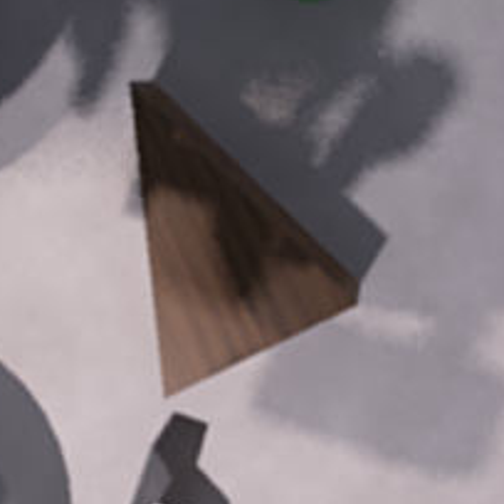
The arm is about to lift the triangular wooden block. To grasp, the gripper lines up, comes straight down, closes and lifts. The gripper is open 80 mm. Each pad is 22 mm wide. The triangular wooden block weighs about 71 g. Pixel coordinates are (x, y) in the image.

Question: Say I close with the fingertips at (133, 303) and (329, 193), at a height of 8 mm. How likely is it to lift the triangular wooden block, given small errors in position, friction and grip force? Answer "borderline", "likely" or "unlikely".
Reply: likely
